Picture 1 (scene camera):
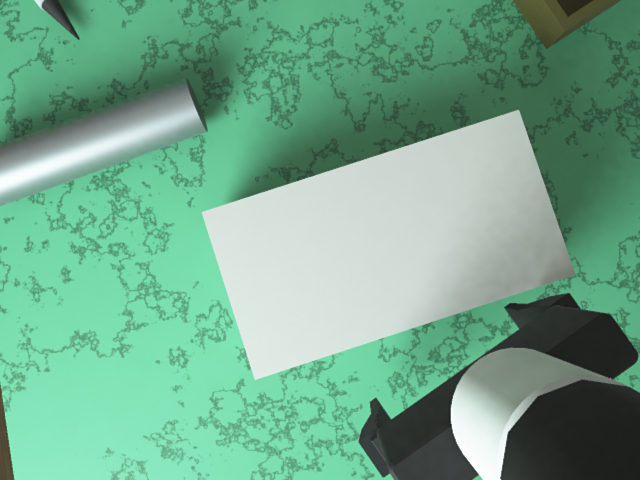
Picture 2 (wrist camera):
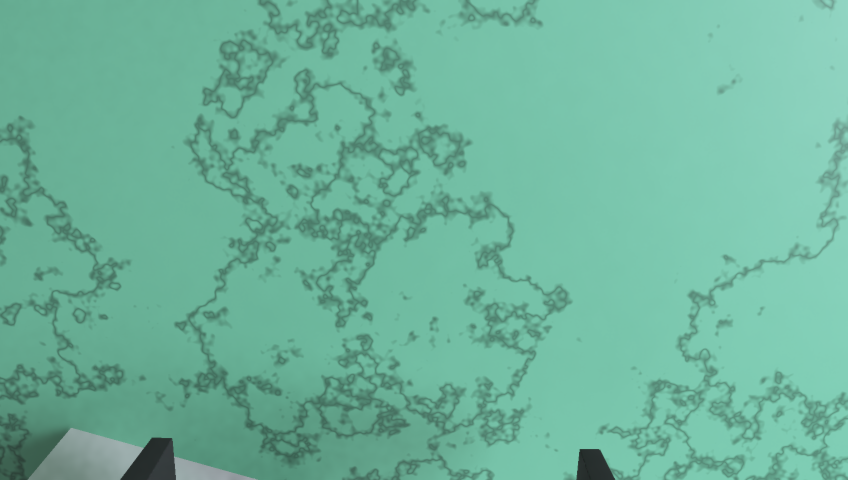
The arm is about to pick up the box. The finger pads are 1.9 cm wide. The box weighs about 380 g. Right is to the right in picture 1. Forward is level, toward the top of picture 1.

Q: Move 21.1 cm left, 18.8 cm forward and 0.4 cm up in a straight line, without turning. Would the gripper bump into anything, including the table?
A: Yes.
